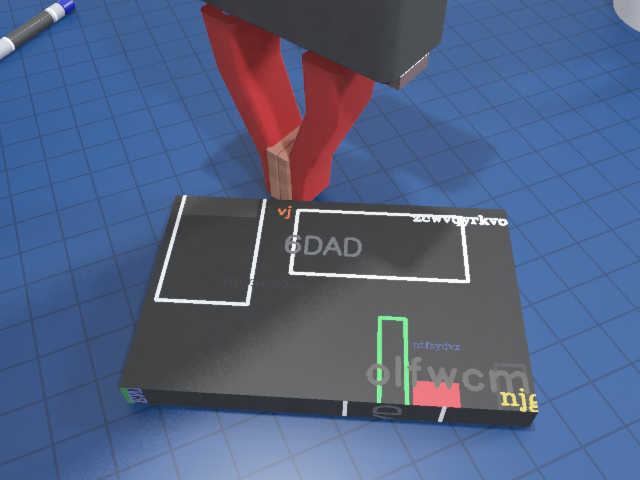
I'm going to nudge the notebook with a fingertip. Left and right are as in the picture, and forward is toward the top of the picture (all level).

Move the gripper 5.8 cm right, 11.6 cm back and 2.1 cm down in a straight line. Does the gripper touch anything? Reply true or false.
true
